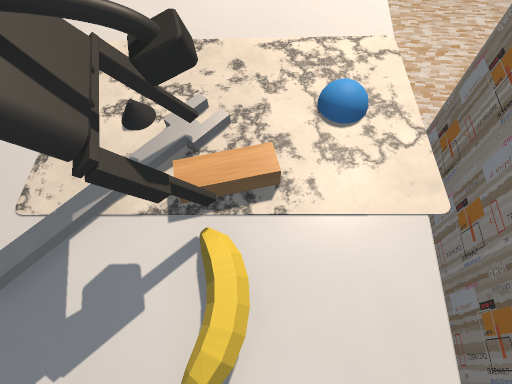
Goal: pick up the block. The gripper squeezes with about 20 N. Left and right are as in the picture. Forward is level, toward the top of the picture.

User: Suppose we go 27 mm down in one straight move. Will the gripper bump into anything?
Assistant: Yes.
